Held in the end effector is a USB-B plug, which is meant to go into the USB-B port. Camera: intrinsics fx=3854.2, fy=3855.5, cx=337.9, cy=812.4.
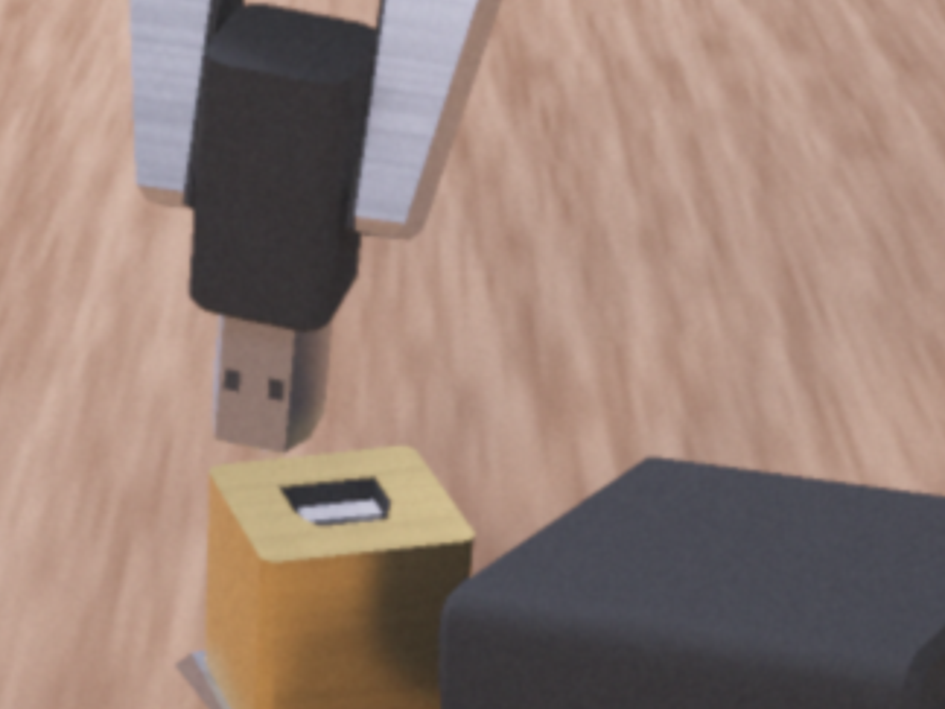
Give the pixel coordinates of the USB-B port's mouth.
(340, 502)
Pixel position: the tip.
(262, 426)
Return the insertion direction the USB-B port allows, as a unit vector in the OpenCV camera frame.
[-0.04, 0.85, 0.53]
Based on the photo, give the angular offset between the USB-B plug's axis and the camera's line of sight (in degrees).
59°
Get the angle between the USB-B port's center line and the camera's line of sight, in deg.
63°
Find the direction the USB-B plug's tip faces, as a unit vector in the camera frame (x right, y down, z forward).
[-0.08, 0.80, 0.59]
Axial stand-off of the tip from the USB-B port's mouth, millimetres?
11.1 mm
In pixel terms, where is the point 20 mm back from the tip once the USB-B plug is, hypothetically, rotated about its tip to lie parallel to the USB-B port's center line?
(269, 186)
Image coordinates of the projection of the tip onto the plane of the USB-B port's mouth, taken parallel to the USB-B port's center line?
(258, 552)
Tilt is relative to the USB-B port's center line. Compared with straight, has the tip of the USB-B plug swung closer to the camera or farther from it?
farther
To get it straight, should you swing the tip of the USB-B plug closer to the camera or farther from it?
closer
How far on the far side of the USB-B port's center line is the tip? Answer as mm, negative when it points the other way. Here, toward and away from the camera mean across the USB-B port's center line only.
-9.2
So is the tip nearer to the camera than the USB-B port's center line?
Yes
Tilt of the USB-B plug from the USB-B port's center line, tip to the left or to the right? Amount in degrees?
Left, 2°
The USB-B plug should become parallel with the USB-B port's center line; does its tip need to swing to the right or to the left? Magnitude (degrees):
Right, 2°
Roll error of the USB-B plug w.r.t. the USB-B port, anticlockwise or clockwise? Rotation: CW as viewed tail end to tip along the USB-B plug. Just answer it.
Clockwise
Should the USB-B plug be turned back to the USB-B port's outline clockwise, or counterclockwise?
counterclockwise
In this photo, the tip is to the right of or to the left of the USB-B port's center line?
Left
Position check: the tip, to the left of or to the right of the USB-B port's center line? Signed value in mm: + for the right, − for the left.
-6.4
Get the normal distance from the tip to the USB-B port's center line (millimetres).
11.2 mm
